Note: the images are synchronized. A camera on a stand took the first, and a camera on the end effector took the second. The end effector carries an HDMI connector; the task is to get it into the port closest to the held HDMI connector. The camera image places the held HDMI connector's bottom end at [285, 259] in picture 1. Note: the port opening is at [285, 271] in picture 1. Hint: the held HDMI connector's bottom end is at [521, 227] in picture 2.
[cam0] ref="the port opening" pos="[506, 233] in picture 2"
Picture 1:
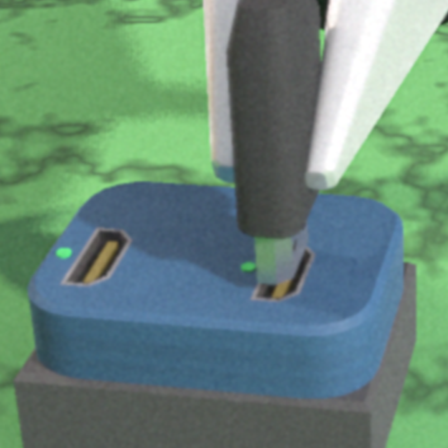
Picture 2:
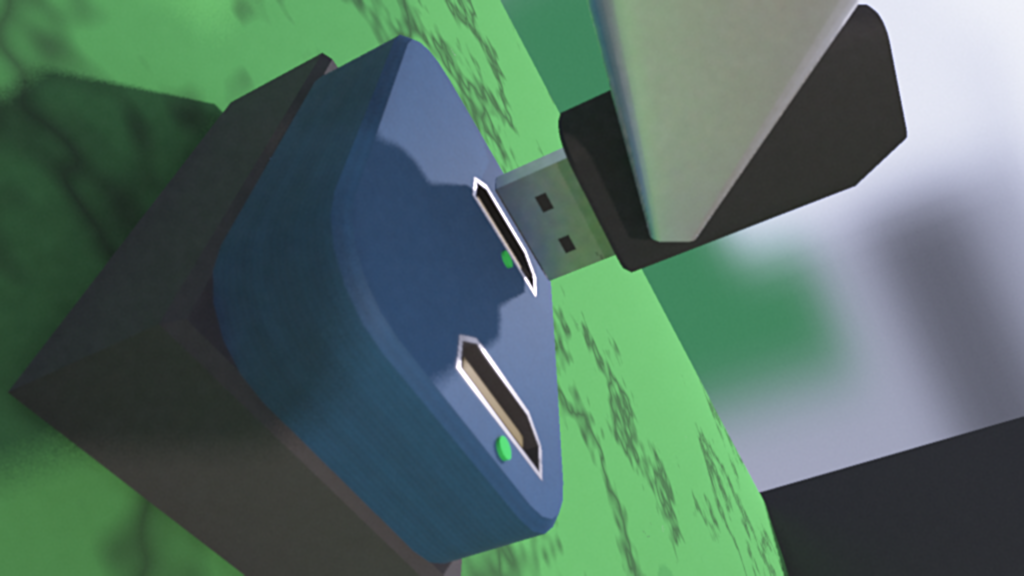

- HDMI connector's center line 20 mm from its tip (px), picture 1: [279, 133]
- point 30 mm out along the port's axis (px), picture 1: [276, 79]
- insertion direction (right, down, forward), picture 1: [0.00, 0.89, 0.46]
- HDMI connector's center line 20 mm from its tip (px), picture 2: [685, 158]
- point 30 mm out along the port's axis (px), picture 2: [756, 127]
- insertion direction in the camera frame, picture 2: [-0.89, 0.36, 0.27]
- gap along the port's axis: 2.1 mm
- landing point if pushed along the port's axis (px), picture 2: [506, 234]
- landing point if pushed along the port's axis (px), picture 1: [285, 271]
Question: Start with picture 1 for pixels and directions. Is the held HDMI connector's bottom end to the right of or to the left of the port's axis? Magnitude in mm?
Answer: 0.0 mm
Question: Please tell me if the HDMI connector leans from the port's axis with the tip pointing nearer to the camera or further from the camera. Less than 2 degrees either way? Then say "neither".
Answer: neither
